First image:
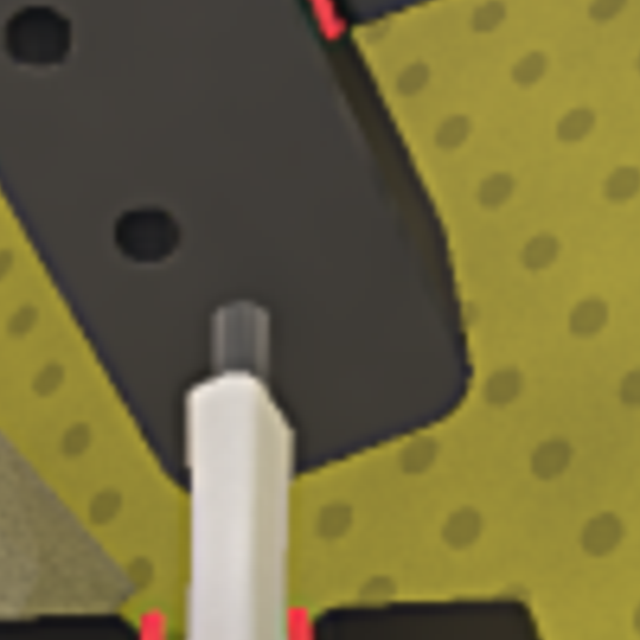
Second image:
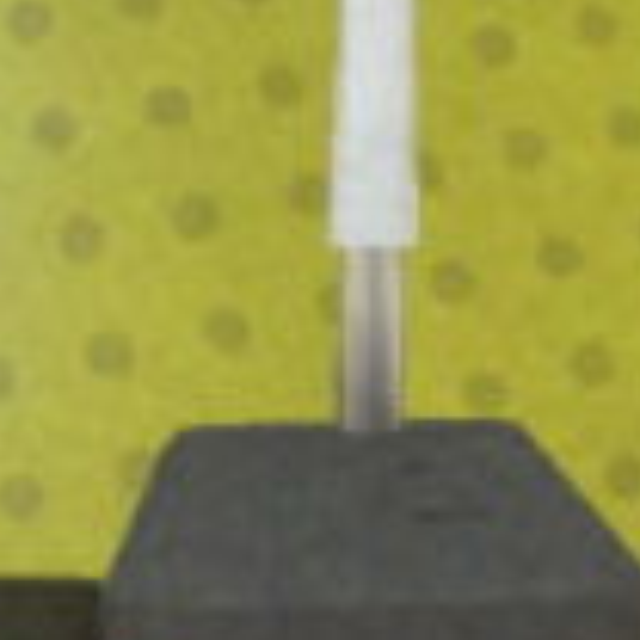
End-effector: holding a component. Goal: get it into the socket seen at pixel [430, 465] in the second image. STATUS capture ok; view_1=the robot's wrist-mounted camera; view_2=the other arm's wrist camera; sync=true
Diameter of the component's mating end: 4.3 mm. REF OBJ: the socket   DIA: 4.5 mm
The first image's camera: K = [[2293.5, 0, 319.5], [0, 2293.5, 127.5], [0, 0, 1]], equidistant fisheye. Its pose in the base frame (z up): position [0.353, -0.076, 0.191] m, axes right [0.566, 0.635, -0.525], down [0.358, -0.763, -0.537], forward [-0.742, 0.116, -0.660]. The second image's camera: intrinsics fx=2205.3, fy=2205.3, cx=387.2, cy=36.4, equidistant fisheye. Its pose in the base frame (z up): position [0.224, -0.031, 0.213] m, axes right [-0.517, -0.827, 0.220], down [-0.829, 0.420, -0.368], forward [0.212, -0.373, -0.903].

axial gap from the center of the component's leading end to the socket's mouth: 1.1 mm
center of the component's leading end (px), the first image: [241, 325]
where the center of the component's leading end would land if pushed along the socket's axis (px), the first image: [241, 317]
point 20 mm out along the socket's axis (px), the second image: [423, 128]
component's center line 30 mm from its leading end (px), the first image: [238, 600]
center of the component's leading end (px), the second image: [369, 430]
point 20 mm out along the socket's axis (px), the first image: [142, 396]
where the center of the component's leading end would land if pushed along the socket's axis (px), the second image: [370, 447]
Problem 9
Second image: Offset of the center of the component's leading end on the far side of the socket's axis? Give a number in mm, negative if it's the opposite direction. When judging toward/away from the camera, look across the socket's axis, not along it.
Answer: +8.7
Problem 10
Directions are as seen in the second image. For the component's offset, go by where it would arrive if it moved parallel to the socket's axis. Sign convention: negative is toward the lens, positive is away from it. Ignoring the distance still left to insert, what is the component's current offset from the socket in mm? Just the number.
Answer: 8.7
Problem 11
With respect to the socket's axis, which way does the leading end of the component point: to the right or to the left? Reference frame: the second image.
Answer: left
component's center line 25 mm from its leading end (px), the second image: [375, 35]
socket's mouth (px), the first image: [147, 237]
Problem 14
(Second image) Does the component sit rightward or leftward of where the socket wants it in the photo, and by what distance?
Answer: Leftward, 3.7 mm
